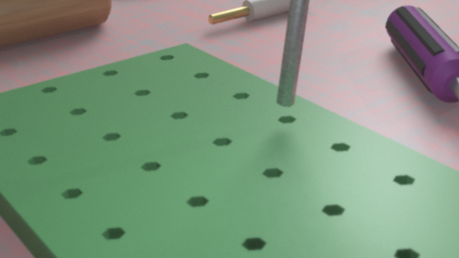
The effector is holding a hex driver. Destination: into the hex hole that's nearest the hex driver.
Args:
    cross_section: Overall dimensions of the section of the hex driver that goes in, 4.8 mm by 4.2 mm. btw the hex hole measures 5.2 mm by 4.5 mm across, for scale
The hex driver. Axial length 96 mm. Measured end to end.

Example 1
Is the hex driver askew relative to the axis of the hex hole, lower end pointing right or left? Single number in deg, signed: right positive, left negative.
-9.1

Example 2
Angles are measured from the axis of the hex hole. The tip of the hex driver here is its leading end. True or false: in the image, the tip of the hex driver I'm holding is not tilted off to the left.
False

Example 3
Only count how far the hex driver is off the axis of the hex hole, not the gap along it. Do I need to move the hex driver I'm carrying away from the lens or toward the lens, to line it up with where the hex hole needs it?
I need to move it away from the lens.

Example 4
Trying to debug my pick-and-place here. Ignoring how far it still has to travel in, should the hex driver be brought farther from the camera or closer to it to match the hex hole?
Farther

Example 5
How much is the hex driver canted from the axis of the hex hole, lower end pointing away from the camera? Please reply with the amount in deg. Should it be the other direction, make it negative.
-6.4
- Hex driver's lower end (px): (285, 104)
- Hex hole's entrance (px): (287, 119)
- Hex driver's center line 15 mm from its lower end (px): (292, 49)
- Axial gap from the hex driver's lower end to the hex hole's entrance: 5.2 mm
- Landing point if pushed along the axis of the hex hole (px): (285, 122)
